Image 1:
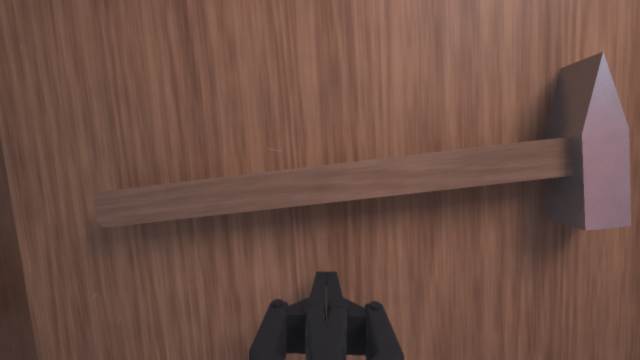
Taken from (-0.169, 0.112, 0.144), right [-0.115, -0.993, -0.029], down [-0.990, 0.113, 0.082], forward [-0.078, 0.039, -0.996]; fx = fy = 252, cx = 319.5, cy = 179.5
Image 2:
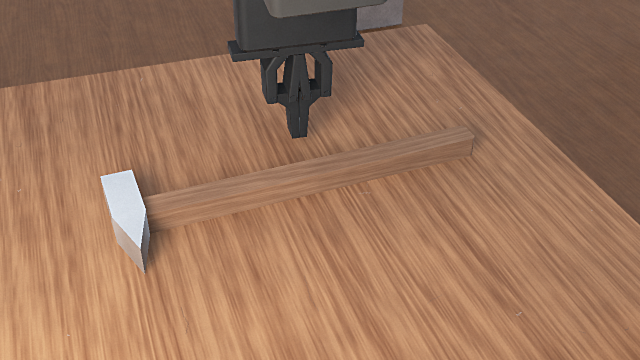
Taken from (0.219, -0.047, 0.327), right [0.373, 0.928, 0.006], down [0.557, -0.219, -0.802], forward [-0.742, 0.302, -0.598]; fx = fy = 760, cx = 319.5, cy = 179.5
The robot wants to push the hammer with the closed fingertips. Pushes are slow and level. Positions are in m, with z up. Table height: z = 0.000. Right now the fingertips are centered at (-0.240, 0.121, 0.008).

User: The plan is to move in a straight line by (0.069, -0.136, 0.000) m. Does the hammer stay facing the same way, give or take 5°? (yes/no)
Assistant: no

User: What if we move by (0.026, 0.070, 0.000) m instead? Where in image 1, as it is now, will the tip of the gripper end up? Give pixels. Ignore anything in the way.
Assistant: (198, 252)
